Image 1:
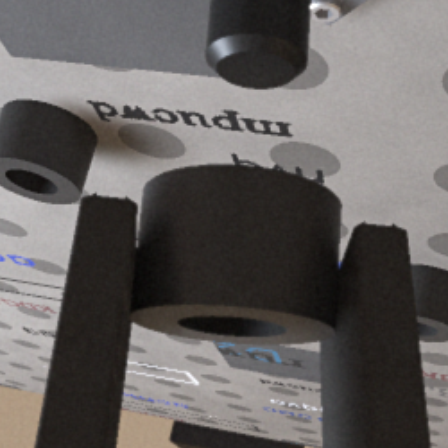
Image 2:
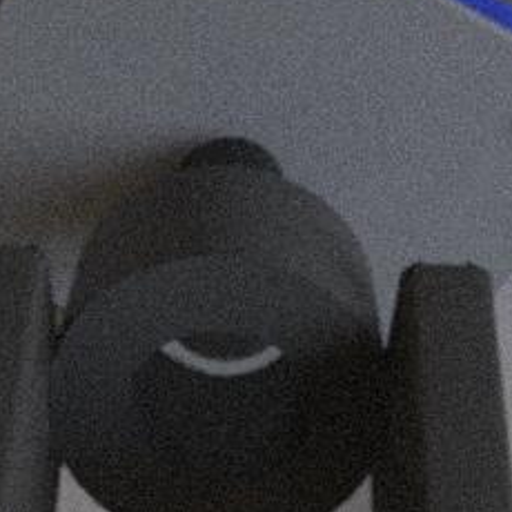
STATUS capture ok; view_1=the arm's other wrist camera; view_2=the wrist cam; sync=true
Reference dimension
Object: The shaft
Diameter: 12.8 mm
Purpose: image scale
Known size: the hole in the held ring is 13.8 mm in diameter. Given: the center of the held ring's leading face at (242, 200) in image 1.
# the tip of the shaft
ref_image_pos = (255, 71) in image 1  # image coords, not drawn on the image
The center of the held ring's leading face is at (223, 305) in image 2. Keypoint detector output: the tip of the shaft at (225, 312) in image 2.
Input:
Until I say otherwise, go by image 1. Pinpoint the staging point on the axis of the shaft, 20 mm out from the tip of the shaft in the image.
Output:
(243, 225)

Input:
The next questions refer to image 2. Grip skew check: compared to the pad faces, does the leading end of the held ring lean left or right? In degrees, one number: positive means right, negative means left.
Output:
0

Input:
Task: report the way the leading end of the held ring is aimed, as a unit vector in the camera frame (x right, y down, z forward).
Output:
[0.01, -0.52, 0.85]

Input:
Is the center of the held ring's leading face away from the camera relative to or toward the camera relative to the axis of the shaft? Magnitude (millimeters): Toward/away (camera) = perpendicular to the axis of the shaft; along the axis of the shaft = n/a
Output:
toward, 8.3 mm

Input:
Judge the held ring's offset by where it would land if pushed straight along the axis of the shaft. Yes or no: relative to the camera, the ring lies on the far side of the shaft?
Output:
No

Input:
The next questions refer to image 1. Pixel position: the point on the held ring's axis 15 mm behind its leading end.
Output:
(233, 313)

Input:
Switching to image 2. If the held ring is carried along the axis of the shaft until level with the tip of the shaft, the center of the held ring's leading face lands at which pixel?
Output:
(226, 234)

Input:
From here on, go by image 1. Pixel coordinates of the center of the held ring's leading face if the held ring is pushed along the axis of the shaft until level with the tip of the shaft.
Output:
(250, 100)

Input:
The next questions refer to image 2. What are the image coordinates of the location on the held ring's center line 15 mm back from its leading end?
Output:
(219, 399)

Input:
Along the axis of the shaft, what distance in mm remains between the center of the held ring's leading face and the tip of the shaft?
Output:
14.0 mm
